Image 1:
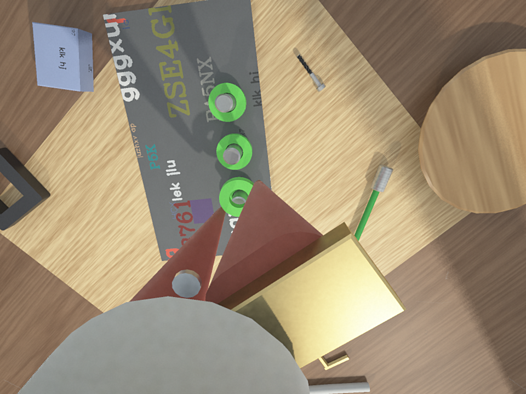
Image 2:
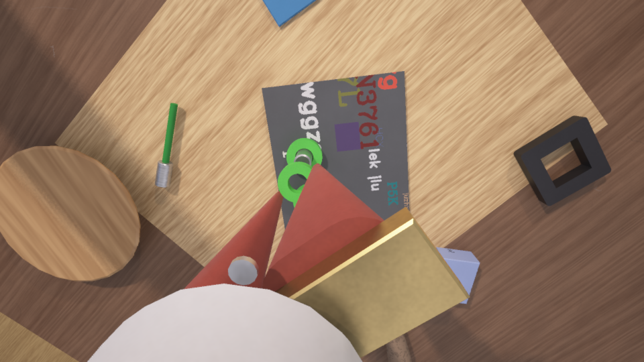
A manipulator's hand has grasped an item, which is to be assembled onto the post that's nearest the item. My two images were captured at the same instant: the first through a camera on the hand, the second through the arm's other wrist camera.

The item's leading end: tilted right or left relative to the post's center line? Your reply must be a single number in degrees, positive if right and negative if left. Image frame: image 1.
-3

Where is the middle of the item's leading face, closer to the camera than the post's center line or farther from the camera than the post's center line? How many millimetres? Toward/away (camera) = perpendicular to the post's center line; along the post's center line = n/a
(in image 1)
8.6 mm closer

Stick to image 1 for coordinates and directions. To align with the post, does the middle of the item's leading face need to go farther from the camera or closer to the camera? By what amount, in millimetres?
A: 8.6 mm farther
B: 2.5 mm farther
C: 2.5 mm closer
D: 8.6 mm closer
A
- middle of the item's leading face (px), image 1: (239, 195)
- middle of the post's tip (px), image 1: (238, 204)
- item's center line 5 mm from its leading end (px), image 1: (239, 198)
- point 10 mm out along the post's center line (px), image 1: (236, 210)
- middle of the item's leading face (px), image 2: (299, 180)
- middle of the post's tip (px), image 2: (302, 163)
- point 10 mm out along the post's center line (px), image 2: (300, 167)
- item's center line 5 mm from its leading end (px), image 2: (298, 183)
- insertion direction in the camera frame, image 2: [0.02, -0.31, 0.95]
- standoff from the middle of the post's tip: 7.2 mm
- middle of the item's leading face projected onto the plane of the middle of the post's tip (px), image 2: (300, 177)
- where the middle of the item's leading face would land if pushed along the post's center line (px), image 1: (240, 191)
